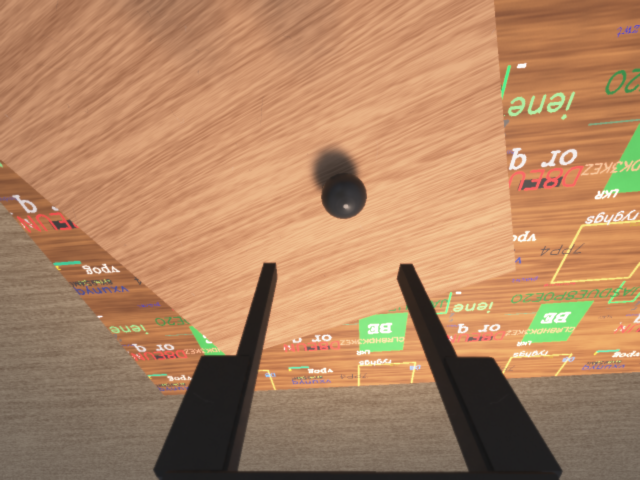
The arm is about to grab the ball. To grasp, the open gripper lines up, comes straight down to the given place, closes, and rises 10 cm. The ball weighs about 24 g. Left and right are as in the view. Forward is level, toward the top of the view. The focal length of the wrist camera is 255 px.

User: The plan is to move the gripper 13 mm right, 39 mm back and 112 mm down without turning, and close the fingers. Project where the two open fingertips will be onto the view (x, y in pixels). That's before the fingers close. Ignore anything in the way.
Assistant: (310, 227) and (375, 227)

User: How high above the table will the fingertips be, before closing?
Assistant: 27 mm

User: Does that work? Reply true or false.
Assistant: false

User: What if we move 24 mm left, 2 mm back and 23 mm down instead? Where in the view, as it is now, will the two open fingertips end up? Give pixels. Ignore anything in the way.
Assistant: (241, 247) and (347, 248)

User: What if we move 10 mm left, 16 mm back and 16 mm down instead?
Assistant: (267, 272) and (370, 273)

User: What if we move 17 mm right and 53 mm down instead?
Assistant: (311, 220) and (402, 221)

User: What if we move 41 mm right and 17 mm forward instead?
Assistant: (358, 242) and (488, 243)
